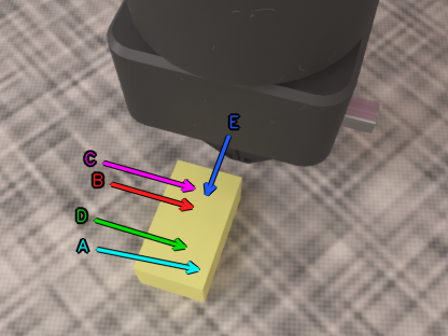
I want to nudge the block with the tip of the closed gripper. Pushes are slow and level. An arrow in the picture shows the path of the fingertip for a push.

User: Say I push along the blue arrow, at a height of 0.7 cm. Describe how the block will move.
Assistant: It slides along with almost no turn.
